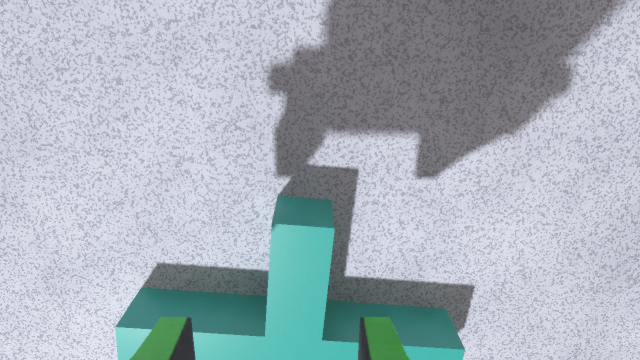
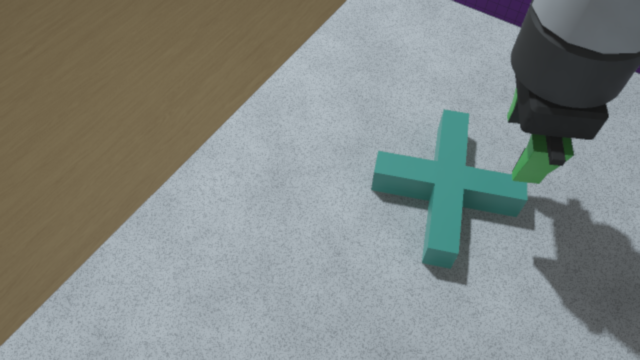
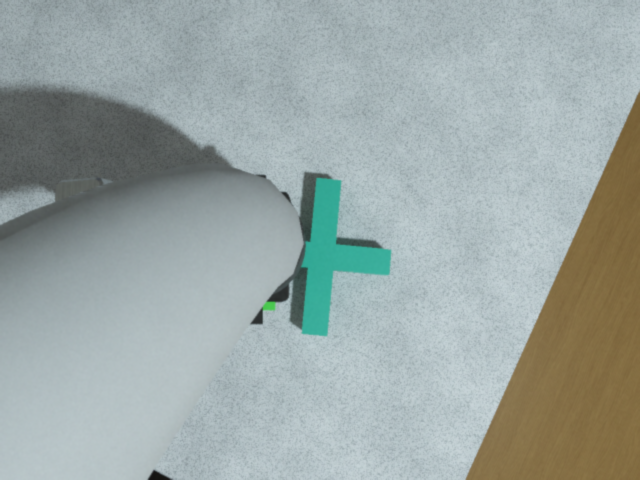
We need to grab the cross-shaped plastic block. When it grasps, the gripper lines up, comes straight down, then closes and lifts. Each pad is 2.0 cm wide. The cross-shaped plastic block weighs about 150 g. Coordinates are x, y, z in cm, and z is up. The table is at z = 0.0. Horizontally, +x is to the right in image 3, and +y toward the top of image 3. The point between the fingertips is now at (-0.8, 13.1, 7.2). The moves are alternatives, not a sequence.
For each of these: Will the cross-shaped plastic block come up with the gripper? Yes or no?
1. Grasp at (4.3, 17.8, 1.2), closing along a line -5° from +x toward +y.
Yes
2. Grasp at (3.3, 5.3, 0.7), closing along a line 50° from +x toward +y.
No
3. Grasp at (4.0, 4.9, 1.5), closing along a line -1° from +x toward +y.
No
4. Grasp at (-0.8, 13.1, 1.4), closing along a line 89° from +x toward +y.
Yes
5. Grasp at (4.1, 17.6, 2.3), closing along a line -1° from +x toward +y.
Yes
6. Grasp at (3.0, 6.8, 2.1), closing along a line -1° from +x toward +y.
Yes
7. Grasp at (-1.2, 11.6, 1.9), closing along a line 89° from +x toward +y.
No
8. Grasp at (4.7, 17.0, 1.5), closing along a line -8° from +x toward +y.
Yes
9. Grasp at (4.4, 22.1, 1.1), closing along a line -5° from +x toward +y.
No
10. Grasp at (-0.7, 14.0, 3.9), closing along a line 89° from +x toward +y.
No
